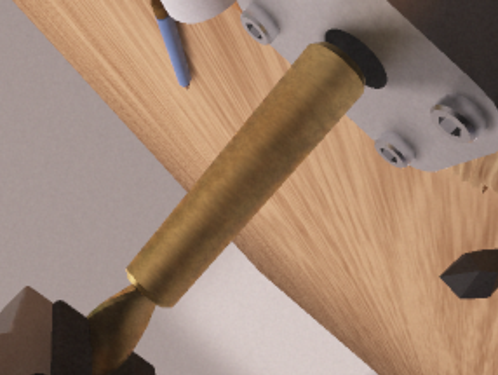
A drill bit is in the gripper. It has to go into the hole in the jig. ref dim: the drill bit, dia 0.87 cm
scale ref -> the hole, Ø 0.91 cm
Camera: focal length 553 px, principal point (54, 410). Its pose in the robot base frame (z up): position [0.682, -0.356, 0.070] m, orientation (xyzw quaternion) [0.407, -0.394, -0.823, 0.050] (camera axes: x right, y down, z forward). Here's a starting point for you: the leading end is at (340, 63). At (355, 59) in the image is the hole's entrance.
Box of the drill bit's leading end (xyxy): [318, 41, 364, 83]
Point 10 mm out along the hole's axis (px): (286, 135)
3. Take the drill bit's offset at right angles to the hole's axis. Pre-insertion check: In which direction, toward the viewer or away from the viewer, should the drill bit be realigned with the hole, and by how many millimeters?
Toward the viewer, 1.8 mm
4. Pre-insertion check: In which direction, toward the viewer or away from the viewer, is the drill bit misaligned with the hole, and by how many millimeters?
Away from the viewer, 1.8 mm
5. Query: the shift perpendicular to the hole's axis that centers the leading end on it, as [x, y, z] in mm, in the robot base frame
[0.7, -1.9, 0.0]
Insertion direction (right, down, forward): [0.63, -0.69, -0.36]
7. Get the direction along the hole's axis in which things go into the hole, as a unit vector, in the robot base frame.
[0.00, 0.00, -1.00]
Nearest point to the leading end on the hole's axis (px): (351, 64)
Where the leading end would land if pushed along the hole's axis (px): (344, 58)
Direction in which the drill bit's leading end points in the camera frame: [0.60, -0.69, -0.40]
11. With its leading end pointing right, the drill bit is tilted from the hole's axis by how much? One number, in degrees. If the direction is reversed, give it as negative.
-1
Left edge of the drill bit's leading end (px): (318, 43)
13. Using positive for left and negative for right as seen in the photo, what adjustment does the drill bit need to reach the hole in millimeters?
-0.9 mm
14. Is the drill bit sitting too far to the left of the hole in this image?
Yes
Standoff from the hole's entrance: 0.6 mm
